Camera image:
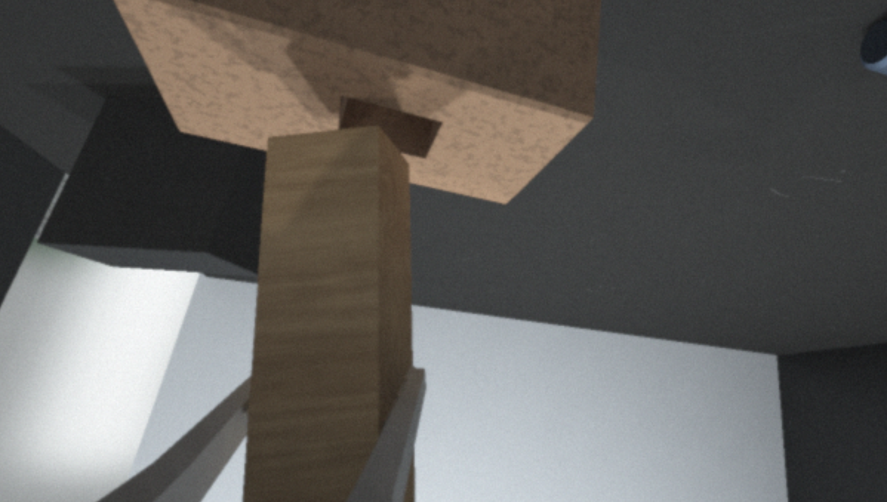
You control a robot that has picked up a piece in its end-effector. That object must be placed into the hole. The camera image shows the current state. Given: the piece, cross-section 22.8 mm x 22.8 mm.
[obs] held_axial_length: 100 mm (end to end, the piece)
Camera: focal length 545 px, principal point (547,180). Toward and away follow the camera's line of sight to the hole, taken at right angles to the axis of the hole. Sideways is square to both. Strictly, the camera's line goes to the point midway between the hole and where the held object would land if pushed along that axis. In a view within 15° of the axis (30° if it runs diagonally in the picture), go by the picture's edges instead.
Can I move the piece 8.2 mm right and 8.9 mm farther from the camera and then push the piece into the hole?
Not yet. Tilt the piece's back end 12 degrees left, pivoting on its leading end. Twist it 24 degrees clockwise, as seen from its back end. Then make that move, and push it straight in.
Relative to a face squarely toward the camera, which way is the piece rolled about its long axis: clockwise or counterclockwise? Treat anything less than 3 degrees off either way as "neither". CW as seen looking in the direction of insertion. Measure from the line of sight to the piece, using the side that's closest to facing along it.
counterclockwise
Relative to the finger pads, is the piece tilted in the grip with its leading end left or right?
left
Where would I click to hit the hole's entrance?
(387,130)
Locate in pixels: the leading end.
(344,151)
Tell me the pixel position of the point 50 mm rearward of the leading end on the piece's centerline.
(339,387)
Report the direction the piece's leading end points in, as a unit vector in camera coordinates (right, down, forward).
[-0.10, -0.94, 0.32]
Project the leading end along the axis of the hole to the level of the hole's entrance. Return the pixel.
(357,105)
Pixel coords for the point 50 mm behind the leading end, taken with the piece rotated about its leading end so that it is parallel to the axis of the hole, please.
(281,387)
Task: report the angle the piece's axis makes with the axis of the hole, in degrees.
12 degrees
